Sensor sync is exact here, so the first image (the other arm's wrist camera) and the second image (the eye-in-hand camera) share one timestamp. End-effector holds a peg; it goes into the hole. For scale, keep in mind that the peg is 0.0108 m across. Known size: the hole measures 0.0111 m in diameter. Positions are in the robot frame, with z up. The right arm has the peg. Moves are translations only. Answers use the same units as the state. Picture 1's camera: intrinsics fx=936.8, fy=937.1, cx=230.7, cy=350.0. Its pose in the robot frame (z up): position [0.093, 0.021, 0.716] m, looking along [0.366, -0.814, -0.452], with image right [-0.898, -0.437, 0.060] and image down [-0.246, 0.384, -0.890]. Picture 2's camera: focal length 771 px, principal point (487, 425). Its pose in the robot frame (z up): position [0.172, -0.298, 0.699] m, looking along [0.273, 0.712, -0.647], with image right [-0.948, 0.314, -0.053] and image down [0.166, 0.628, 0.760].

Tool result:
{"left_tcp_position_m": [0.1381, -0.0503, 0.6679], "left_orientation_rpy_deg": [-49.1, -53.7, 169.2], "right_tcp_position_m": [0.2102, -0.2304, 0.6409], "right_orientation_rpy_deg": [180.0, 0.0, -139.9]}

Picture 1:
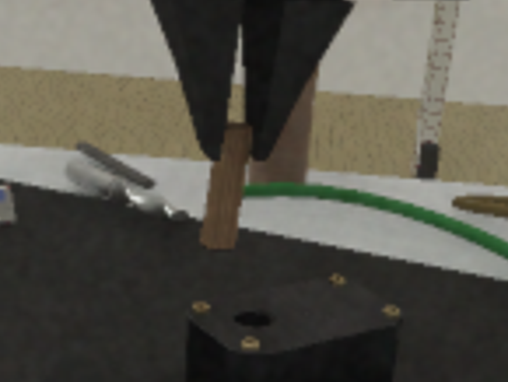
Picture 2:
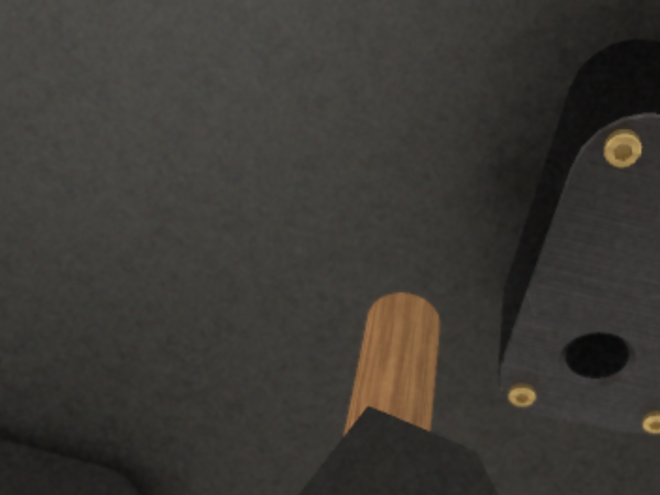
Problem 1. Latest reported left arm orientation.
[-49.1, -53.7, 169.2]
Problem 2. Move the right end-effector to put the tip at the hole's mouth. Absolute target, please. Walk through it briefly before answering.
Now at [0.2102, -0.2304, 0.6409]
Move by [-0.0246, 0.0246, -0.0087]
x: 0.2102 - 0.0246 = 0.1856
y: -0.2304 + 0.0246 = -0.2058
z: 0.6409 - 0.0087 = 0.6322
So: [0.1856, -0.2058, 0.6322]
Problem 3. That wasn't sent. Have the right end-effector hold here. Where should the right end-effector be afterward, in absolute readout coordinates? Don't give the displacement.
[0.2102, -0.2304, 0.6409]
